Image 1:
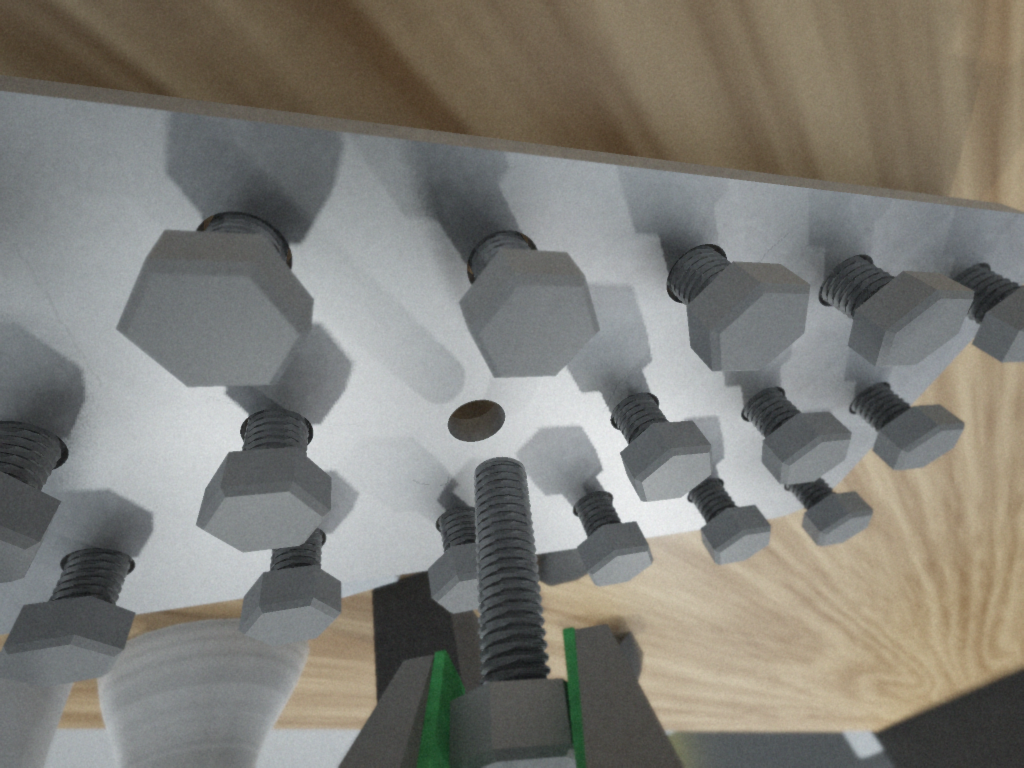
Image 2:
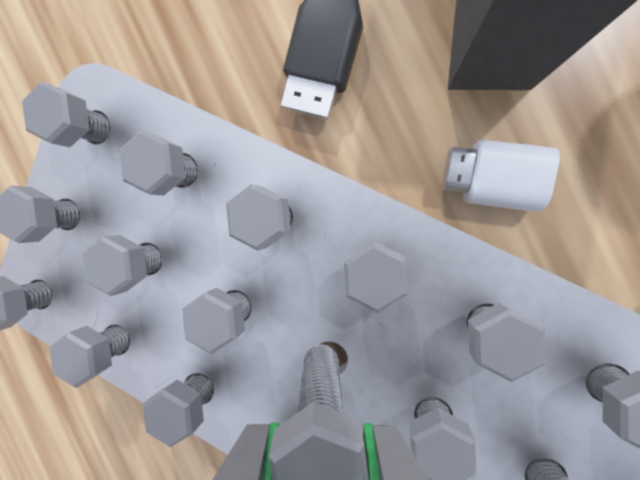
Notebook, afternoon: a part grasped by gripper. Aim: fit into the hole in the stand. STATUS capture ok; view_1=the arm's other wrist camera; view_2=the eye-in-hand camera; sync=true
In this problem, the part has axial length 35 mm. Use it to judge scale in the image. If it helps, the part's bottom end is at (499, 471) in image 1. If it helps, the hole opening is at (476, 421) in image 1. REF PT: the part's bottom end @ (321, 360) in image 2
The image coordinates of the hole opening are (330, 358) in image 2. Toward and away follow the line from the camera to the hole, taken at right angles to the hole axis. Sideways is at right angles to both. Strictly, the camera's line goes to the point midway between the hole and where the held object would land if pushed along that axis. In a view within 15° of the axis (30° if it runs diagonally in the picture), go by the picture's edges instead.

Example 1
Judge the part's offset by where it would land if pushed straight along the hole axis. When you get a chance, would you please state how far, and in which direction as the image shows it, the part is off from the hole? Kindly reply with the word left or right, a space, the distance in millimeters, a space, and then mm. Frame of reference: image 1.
right 1.2 mm
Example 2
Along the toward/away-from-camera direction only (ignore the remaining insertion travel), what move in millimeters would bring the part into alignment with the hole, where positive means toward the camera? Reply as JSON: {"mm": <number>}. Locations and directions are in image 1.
{"mm": 3.1}
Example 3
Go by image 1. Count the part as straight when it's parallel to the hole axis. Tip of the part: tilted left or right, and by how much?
Right by 10°
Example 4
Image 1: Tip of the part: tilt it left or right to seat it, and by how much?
Left by 10°
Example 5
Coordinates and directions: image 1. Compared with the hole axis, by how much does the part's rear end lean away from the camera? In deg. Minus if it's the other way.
1
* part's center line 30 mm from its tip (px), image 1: (518, 707)
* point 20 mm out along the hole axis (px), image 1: (508, 531)
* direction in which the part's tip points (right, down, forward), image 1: [-0.08, -0.69, 0.72]
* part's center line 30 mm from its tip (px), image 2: (320, 452)
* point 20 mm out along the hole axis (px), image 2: (314, 401)
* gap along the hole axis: 8.3 mm
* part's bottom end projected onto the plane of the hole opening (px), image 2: (327, 346)
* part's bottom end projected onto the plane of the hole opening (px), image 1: (487, 432)
